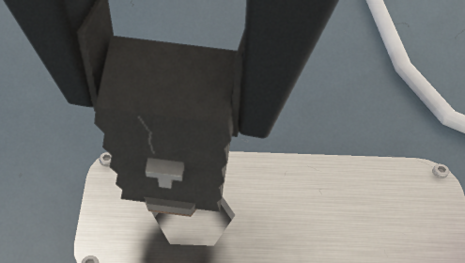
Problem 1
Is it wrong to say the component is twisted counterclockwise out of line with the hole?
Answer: Yes
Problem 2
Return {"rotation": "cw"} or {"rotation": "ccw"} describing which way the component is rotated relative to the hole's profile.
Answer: {"rotation": "cw"}
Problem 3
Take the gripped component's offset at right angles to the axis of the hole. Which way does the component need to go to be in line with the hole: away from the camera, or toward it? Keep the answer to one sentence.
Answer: It needs to go toward the camera.
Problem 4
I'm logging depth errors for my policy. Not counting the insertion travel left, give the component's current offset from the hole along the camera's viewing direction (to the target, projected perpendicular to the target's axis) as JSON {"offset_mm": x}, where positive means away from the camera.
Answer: {"offset_mm": 1}
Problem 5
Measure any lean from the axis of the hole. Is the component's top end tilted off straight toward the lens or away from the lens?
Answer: Toward the lens, 16 degrees.
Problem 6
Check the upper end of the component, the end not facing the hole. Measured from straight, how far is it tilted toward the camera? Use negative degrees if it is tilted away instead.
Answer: 16°
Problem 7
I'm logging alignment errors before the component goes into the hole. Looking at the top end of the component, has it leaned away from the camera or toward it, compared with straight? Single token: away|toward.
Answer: toward
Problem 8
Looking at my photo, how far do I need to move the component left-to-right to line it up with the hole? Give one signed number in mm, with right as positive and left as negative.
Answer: +5 mm
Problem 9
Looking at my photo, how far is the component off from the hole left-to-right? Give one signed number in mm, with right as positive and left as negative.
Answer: -5 mm
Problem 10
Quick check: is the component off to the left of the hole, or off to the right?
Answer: It's off to the left.
